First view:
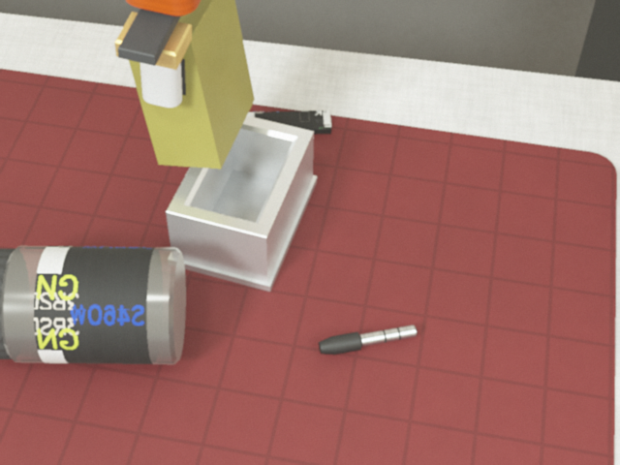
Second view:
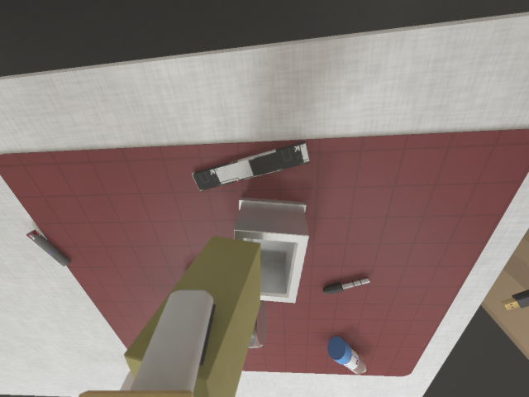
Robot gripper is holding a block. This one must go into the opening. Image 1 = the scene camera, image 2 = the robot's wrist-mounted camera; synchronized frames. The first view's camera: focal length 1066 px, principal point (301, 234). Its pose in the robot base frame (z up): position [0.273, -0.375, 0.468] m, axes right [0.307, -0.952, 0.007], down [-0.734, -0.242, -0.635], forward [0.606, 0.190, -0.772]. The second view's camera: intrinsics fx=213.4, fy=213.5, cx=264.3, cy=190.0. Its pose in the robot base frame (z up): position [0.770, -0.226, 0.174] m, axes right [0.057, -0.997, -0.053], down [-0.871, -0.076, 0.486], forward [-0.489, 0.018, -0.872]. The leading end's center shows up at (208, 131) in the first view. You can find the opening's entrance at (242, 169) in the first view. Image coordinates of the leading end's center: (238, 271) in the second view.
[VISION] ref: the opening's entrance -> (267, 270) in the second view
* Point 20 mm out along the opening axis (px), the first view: (240, 143)
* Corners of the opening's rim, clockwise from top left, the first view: (230, 123), (293, 138), (255, 220), (188, 203)
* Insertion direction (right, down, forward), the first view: [-0.01, 0.64, 0.77]
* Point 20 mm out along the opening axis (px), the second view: (266, 293)
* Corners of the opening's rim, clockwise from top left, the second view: (246, 240), (295, 244), (286, 296), (245, 292)
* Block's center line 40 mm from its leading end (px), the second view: (214, 322)
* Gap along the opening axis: 11.6 mm
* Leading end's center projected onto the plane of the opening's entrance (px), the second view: (240, 259)
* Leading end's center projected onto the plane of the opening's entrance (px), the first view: (209, 147)
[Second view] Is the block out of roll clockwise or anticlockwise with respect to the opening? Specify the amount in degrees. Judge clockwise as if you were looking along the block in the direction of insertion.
Anticlockwise, 3°
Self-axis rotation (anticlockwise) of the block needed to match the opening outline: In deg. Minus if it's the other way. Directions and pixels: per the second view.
-3
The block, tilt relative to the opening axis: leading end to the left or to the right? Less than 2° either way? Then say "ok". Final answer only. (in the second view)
Right
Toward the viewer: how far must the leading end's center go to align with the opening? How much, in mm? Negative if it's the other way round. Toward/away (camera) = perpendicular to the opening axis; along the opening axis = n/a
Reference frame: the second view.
-9.0
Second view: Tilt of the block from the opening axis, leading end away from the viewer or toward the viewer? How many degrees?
Away, 4°
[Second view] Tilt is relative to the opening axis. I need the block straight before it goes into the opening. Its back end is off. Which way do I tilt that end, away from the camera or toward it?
Away from the camera.
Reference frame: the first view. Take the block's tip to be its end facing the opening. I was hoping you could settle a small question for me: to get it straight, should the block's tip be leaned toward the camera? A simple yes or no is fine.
No
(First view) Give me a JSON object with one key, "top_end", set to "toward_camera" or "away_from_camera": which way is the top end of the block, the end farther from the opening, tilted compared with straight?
{"top_end": "away_from_camera"}
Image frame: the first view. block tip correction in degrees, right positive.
-7
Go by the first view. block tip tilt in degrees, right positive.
7
